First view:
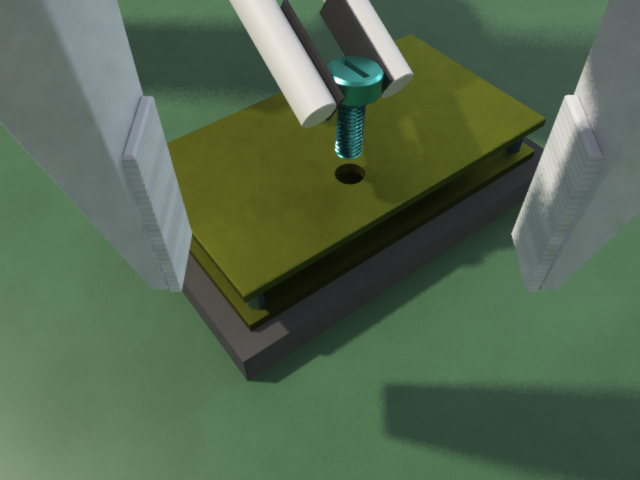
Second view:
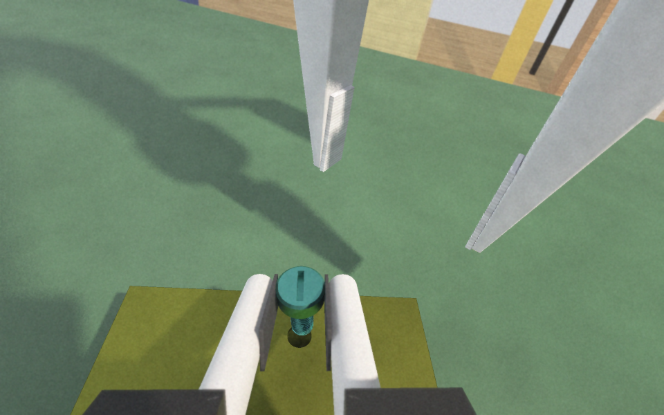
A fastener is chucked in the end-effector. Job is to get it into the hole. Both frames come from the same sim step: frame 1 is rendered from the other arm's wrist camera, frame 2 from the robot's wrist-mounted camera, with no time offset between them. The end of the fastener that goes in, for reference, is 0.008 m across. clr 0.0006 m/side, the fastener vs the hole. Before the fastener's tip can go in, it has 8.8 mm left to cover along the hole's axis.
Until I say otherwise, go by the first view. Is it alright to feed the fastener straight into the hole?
Not yet. Tilt the fastener's back end 2° left and 5° towards the camera, pivoting on its tip. Move the fastener 0.7 mm right. Then slide it straight in.
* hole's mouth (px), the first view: (349, 173)
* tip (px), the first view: (348, 152)
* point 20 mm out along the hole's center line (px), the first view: (351, 121)
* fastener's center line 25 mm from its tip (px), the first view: (354, 74)
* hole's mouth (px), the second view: (299, 335)
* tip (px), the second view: (302, 325)
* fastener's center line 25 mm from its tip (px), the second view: (300, 288)
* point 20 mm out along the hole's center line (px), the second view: (302, 307)
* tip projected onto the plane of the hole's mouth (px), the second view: (301, 336)
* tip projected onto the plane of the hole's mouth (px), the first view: (347, 173)
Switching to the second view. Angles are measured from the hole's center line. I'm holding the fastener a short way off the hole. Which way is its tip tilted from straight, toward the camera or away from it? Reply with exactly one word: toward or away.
away
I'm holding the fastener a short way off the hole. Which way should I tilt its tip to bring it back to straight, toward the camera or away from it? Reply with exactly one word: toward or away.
toward
